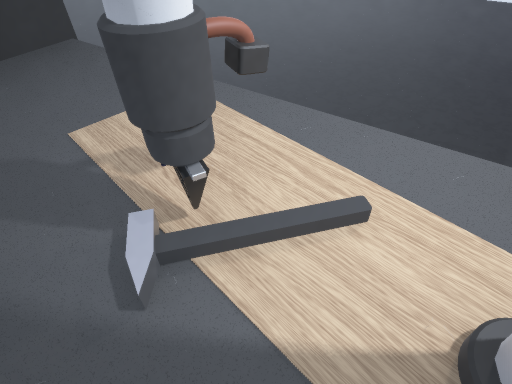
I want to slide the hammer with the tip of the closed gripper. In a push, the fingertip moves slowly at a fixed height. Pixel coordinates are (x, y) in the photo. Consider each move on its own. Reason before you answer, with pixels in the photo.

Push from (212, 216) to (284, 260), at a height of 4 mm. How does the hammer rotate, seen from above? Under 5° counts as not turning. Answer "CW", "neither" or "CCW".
Center of mass: (160, 245)
Looking along the push, its line passes 62 mm left of the center of mass.
Pushing on the left turns it clockwise.
Answer: CW

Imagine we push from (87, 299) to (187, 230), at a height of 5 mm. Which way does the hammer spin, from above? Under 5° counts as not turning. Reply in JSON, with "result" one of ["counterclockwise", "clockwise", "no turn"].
Center of mass: (160, 245)
Looking along the push, its line passes 2 mm left of the center of mass.
That leaves almost no lever to turn it.
Answer: {"result": "no turn"}
